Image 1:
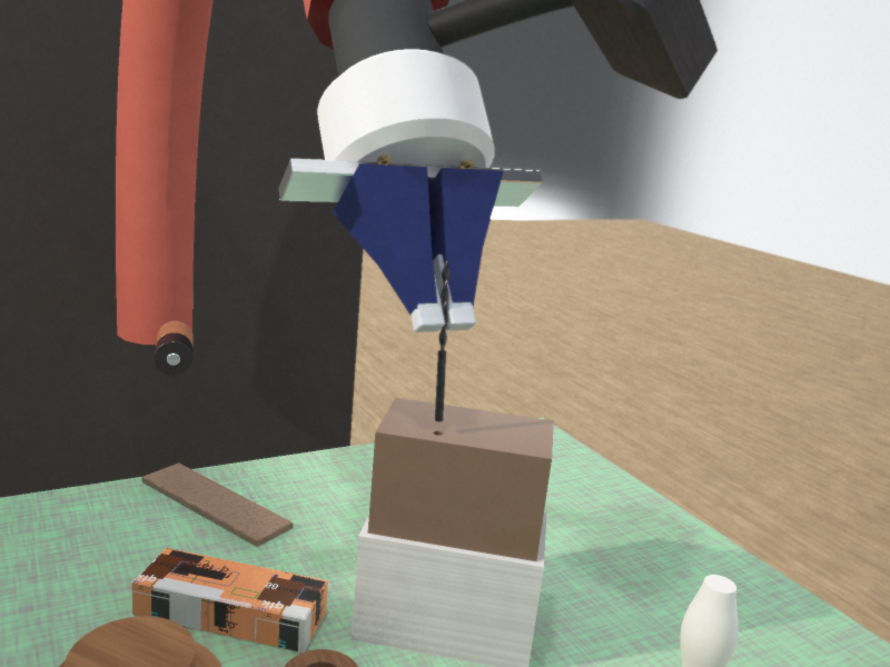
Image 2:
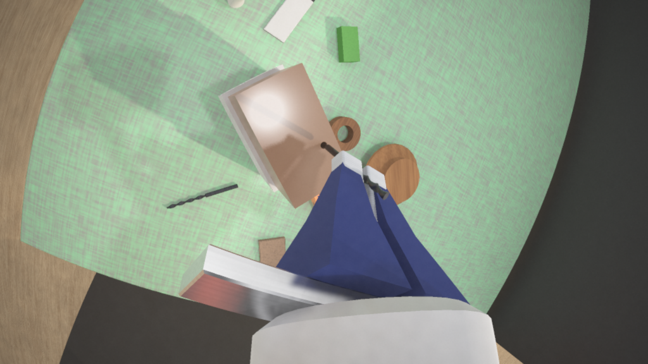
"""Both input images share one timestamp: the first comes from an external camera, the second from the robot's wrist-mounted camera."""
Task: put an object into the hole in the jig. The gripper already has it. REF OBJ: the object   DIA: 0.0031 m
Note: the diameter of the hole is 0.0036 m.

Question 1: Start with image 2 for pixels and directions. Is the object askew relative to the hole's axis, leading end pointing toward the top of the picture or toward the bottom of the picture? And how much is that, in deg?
Up, 7 degrees
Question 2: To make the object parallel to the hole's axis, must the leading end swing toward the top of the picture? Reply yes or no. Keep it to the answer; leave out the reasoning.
No
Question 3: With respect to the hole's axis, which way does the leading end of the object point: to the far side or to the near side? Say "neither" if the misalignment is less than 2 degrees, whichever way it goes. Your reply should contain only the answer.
neither
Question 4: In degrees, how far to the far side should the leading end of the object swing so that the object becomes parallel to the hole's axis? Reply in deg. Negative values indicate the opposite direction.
-1
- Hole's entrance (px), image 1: x=438, y=433
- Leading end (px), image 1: x=438, y=421
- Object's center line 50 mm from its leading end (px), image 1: x=445, y=287
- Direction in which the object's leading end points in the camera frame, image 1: [-0.05, 0.98, 0.18]
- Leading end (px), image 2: x=327, y=147
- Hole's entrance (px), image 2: x=323, y=145
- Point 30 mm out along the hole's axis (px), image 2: x=350, y=156
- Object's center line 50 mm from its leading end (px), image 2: x=373, y=184
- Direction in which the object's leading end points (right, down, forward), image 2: [-0.32, -0.38, 0.87]
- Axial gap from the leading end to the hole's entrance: 4.9 mm
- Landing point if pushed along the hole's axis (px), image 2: x=323, y=145
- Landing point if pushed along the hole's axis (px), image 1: x=437, y=432
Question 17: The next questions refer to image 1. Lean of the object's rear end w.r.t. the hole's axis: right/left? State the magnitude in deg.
Left, 3 degrees
